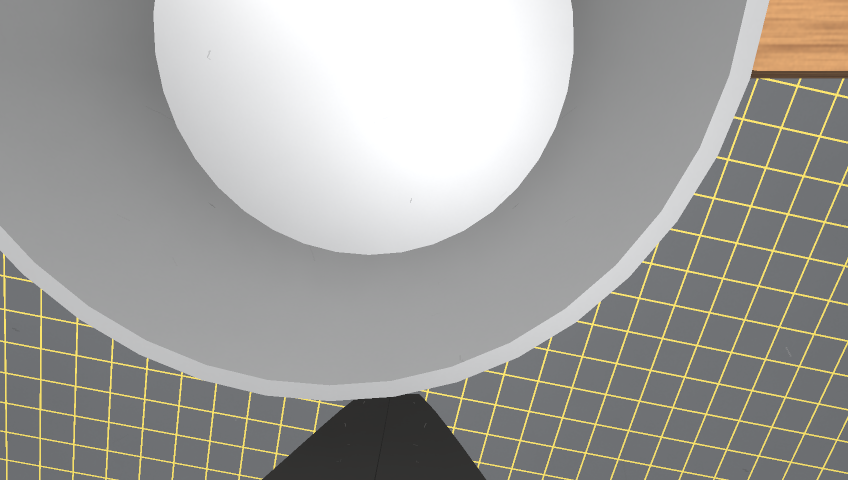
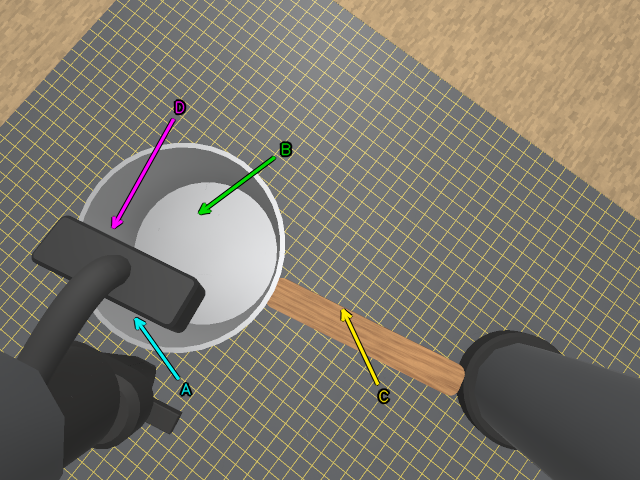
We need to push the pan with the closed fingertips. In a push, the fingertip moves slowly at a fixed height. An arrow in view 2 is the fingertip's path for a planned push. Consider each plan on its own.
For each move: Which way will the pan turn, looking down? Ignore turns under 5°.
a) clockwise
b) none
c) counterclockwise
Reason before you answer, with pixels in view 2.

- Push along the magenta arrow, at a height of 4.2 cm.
Center of mass: (207, 254)
Path: (173, 119) to (113, 226)
Looking along the push, its line passes 6.9 cm right of the center of mass.
Pushing on the right turns it counterclockwise.
Answer: c

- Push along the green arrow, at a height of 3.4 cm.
Center of mass: (207, 254)
Path: (273, 157) to (200, 212)
Looking along the push, its line passes 2.8 cm right of the center of mass.
Pushing on the right turns it counterclockwise.
Answer: c

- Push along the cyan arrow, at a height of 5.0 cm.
Center of mass: (207, 254)
Path: (178, 378) to (136, 319)
Looking along the push, its line passes 6.3 cm left of the center of mass.
Pushing on the left turns it clockwise.
Answer: a
